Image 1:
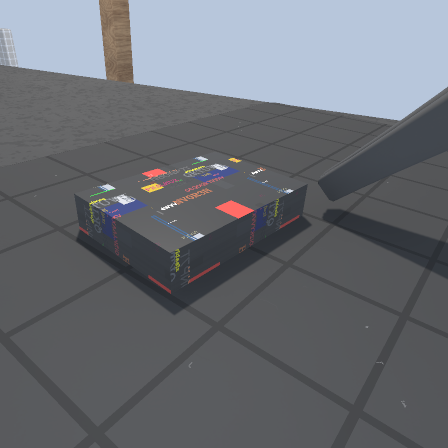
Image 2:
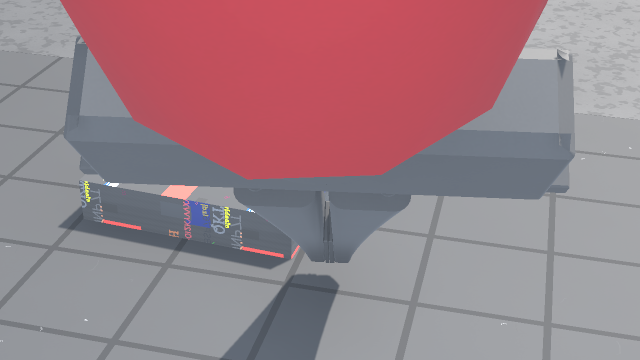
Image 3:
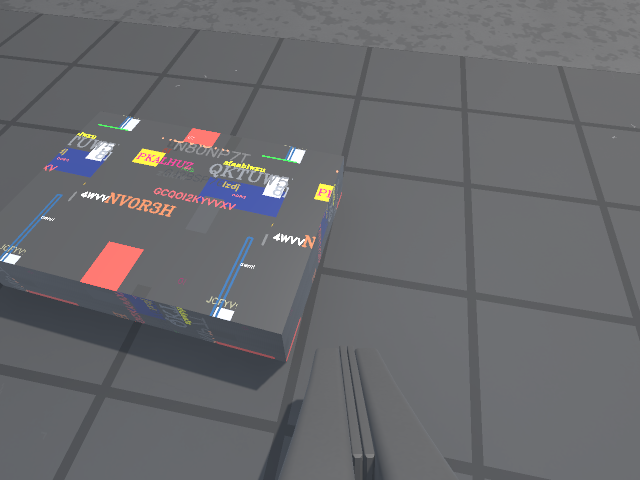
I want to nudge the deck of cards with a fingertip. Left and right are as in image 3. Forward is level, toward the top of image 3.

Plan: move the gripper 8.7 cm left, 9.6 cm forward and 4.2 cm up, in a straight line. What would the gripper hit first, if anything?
The deck of cards

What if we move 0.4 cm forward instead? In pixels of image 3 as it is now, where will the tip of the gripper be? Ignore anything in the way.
(345, 356)
